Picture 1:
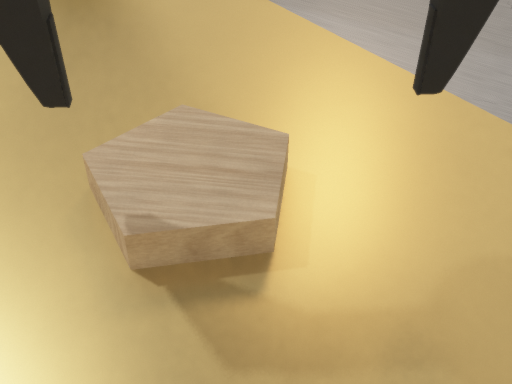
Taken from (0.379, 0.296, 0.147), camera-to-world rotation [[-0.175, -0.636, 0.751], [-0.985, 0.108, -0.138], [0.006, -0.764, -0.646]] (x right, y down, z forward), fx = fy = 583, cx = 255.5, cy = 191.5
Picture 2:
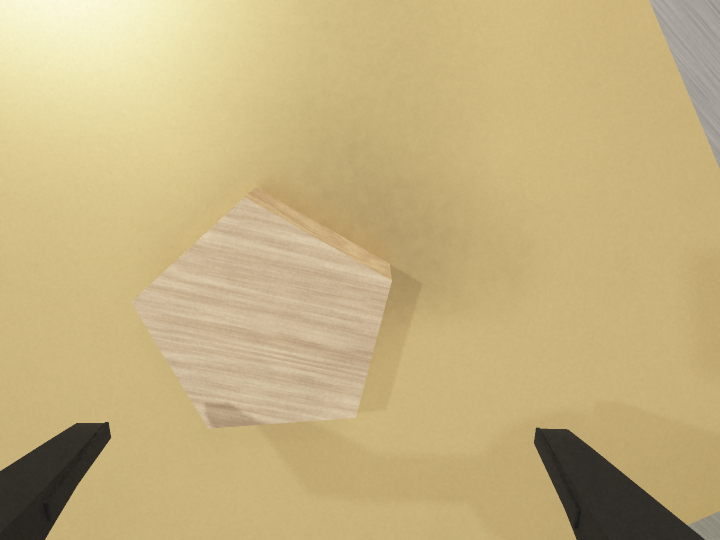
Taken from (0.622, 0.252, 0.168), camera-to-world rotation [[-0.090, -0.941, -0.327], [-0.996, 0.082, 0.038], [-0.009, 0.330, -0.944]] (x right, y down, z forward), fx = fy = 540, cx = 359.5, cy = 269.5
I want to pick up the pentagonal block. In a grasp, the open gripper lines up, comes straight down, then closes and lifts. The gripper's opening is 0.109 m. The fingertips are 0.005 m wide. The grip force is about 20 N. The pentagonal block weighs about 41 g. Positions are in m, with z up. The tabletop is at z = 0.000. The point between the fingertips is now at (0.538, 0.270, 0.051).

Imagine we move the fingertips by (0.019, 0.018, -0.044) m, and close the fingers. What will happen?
It's held firmly, and lifts cleanly.

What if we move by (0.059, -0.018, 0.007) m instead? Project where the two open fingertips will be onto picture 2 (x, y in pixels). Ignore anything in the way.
(111, 207) and (637, 212)

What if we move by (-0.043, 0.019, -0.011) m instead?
(98, 532) and (458, 537)

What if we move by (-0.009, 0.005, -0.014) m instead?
(123, 428) and (503, 432)
